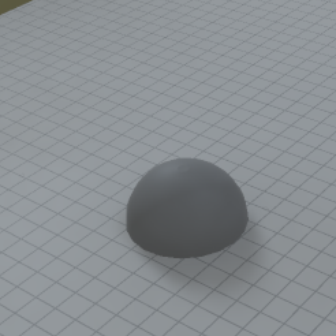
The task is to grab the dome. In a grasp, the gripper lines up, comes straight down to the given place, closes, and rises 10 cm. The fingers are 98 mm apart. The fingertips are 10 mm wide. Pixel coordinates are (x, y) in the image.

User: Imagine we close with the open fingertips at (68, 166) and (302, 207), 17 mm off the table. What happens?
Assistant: It slips out of the fingers as they lift.
